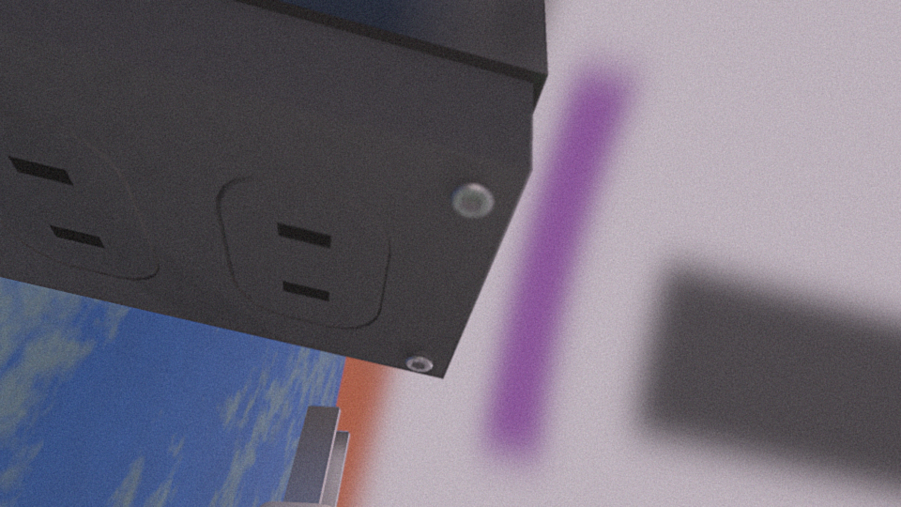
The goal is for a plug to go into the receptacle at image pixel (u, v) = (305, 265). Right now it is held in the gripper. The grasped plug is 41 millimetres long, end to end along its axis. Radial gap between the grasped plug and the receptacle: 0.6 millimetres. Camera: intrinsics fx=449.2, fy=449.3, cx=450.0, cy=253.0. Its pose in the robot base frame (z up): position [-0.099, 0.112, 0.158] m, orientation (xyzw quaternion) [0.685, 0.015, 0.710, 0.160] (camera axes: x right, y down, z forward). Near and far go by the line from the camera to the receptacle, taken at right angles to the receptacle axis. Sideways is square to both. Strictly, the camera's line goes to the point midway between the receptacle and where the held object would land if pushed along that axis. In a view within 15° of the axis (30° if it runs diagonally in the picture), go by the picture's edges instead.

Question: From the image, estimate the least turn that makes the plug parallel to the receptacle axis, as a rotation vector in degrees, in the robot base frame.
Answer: [3, -5, -1]
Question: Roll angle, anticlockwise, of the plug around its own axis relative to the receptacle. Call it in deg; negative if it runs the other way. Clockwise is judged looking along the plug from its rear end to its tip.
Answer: 11
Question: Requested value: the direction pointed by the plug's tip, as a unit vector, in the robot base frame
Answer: [0.82, 0.57, -0.10]
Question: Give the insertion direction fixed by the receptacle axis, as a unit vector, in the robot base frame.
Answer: [0.83, 0.56, 0.00]
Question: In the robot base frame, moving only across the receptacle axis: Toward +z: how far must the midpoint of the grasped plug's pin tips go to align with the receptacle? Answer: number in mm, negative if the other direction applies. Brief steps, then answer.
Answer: Move to the right ≈ -13.6 mm, along [0.10, -0.15, 0.98]
Move further from the camera ≈ -41.4 mm, along [0.55, -0.81, -0.18]
z: -13.6 × 0.98 + -41.4 × -0.18 = -5.9 mm
=> -5.9
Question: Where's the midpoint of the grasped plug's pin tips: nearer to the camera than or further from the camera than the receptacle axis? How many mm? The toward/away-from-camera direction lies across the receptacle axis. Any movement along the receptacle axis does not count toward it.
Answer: 41.4 mm further
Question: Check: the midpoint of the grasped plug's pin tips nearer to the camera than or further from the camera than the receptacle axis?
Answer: Further
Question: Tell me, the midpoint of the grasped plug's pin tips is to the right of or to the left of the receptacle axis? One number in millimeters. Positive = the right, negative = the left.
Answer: 13.6
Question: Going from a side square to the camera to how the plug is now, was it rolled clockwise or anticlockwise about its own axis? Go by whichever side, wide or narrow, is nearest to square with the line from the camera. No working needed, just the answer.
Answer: Anticlockwise
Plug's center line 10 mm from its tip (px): [319, 469]
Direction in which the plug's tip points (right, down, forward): [0.04, -0.73, 0.68]
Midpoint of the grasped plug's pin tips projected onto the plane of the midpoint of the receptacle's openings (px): [336, 400]
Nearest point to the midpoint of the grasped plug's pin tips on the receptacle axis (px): [294, 287]
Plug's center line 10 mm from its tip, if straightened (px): [314, 468]
